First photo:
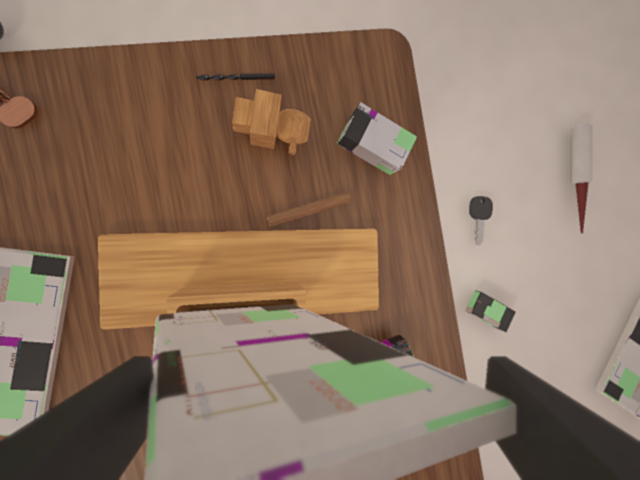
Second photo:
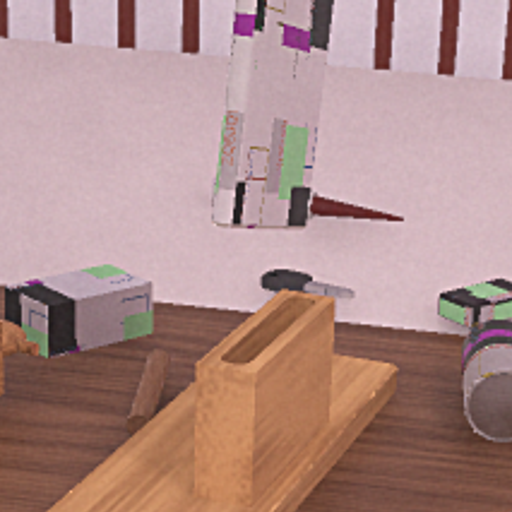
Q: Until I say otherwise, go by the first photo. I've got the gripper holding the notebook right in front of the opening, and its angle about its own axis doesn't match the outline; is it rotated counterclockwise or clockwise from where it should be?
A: It's rotated 2° clockwise from where it should be.
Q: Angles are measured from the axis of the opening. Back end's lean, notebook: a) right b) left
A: a
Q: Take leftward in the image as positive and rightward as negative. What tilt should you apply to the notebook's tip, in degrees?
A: -15°
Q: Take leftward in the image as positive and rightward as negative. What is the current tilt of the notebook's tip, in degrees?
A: 15°
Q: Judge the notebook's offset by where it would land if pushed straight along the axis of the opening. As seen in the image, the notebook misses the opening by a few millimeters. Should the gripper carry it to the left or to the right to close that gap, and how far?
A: To the right, 1.1 mm
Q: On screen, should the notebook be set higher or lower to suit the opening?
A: lower
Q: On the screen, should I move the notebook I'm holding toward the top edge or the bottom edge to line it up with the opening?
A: bottom
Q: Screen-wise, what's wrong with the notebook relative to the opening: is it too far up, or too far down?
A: It's too far up on the screen.
